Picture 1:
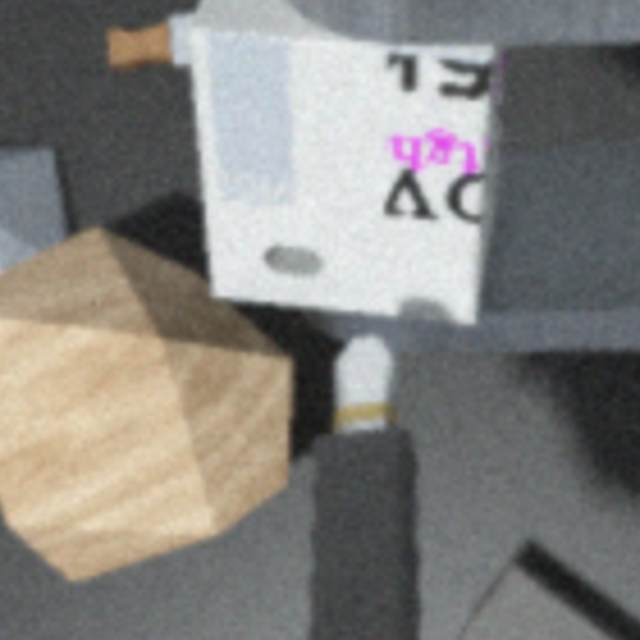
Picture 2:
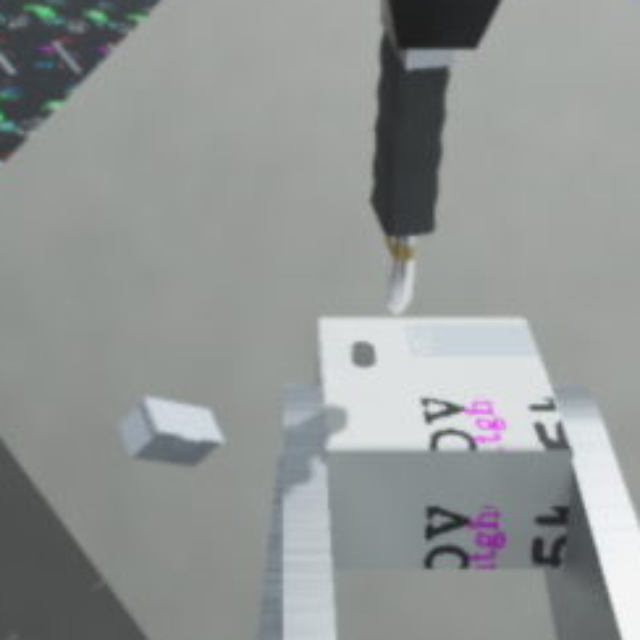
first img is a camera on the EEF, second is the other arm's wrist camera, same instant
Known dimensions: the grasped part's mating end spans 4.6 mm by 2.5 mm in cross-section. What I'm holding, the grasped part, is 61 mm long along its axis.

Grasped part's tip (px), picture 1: x=365, y=343
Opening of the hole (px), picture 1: x=293, y=261
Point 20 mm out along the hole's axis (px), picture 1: x=244, y=426
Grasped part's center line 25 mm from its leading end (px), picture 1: x=365, y=589
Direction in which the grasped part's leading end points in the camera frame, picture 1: [0.00, -0.75, 0.66]
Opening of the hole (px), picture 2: x=363, y=354
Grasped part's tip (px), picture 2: x=395, y=306
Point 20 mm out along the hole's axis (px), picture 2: x=367, y=202
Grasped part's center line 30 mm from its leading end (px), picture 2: x=413, y=67
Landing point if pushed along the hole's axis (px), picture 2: x=391, y=399
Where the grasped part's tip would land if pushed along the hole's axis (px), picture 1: x=388, y=247

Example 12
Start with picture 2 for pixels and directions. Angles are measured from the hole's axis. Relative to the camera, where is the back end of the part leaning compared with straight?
Toward the camera

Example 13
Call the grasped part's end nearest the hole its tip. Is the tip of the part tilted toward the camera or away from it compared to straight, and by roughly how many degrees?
Away from the camera, 9°

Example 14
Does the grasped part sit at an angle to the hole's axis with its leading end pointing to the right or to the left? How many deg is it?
Left, 2°

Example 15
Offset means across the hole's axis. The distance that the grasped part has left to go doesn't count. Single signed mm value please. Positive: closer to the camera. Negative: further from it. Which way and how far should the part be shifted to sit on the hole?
-8

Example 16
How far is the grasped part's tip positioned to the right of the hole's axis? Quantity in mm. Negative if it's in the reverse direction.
3

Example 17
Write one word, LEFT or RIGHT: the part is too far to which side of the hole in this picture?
RIGHT

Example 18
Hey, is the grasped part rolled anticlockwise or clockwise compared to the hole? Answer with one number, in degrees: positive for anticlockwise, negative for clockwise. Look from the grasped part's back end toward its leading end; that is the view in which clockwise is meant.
10

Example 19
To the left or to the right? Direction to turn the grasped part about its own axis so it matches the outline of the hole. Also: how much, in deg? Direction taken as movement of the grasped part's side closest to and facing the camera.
Left, 10°

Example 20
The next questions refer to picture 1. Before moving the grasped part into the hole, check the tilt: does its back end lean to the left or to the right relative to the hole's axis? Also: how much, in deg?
Right, 9°

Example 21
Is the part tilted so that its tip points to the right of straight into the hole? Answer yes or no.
no
